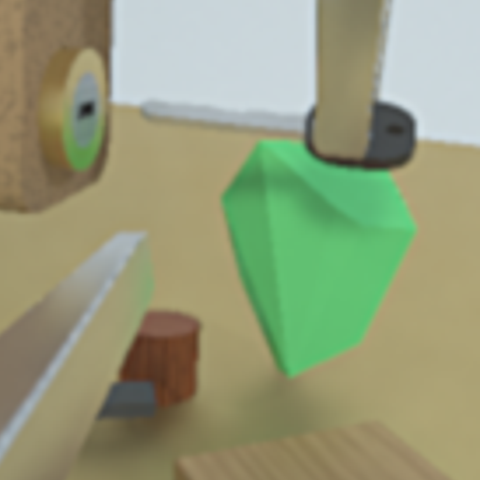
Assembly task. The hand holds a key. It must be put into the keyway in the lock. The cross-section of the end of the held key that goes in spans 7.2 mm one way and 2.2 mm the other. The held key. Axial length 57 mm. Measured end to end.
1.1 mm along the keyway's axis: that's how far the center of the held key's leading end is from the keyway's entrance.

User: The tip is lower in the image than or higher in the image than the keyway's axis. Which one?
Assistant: Higher
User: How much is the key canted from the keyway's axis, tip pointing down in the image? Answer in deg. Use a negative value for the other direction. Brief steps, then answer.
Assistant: Tip at [140, 107]
50 mm back along its center line: [382, 135]
If it were straight, that would be at [382, 133]
The difference has a component of 1.6 px down in the image
At about 4.86 px/mm, that's 1.6 / 4.86 = 0.3 mm
Its tail end leans asin(0.3 / 50) = 0° that way
Answer: 0
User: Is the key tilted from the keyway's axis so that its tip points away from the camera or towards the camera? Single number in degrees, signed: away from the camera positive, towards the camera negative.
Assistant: -3
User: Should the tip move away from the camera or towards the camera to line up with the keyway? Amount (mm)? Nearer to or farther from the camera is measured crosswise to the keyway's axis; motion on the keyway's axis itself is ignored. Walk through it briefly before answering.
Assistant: Tip at [140, 107], keyway at [86, 110]
Gap along the axis ≈ 1.1 mm
Pushed straight in, it lands at [135, 107]
Its miss has a component of 49.1 px away from the camera
Scale that way ≈ 1.72 px/mm
Offset = 49.1 / 1.72 = 28.5 mm
Answer: Towards, 28.5 mm
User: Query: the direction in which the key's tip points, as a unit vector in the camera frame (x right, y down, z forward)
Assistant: [-0.99, -0.11, -0.04]
